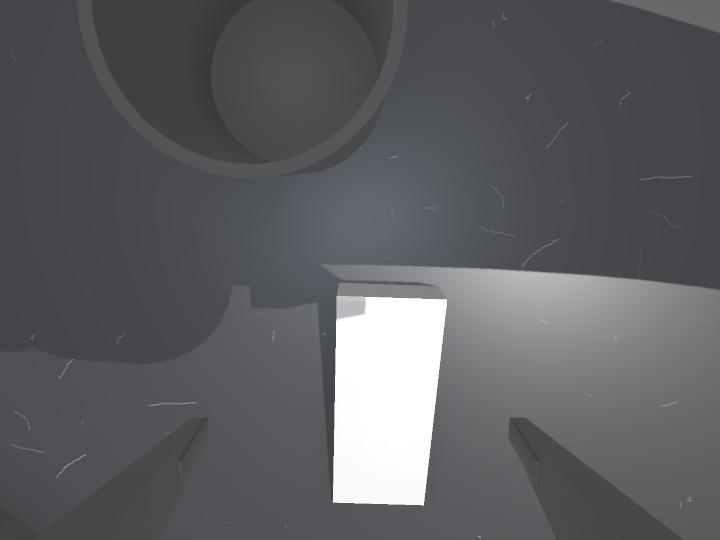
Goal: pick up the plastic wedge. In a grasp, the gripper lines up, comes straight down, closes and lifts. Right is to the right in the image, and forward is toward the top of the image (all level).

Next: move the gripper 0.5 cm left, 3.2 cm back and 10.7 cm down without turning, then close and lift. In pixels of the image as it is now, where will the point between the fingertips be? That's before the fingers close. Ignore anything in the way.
(348, 373)

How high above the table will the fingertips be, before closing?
0.7 cm

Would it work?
No.

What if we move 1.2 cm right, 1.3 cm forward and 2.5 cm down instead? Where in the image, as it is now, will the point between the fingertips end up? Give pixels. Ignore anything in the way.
(399, 344)

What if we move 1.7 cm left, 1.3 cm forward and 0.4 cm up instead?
(290, 388)

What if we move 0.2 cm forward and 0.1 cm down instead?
(358, 418)

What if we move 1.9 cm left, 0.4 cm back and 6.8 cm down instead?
(311, 347)

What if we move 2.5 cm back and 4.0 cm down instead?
(358, 432)

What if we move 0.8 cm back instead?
(358, 454)
